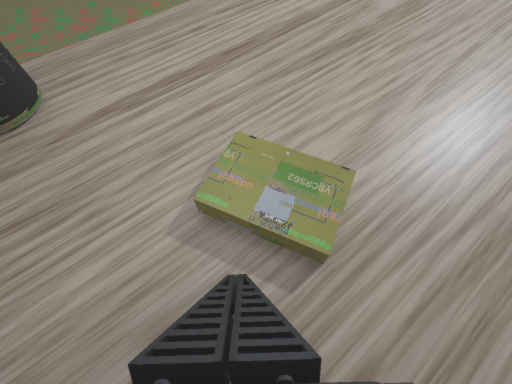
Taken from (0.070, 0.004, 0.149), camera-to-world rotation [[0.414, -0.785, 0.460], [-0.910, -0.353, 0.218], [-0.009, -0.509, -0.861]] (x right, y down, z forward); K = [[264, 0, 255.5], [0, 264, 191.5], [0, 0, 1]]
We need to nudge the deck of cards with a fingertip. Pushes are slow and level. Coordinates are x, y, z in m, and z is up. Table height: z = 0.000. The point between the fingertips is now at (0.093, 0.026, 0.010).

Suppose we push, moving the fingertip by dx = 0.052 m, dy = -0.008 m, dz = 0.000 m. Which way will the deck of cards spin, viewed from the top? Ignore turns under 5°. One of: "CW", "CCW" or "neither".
CCW
